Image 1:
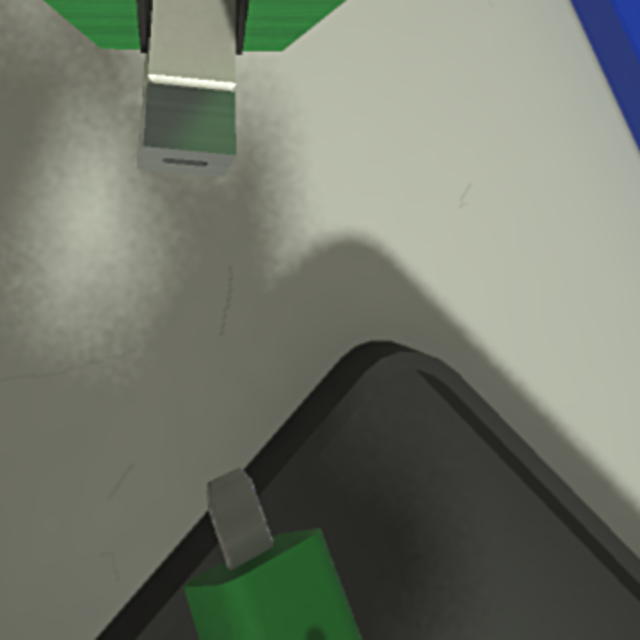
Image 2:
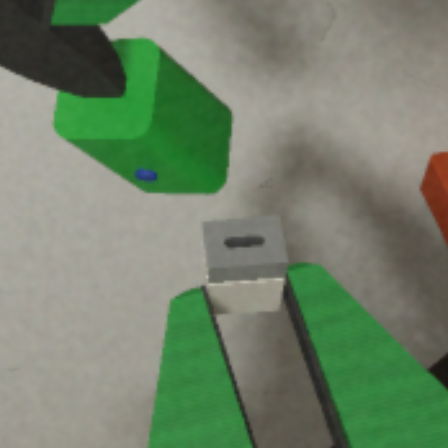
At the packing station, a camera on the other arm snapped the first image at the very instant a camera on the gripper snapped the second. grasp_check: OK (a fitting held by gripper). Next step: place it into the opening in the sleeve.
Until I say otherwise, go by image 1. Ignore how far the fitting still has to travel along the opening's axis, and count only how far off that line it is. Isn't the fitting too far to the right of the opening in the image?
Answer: Yes

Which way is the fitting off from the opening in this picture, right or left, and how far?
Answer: Right, 3.9 mm

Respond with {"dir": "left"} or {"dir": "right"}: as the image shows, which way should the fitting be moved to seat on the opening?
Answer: {"dir": "left"}

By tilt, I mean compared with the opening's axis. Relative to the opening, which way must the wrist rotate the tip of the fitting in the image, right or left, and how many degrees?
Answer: Right, 22 degrees

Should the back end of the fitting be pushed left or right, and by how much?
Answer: Left, 22°

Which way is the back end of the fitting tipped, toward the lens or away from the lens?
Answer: Away from the lens

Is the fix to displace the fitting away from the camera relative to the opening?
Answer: No
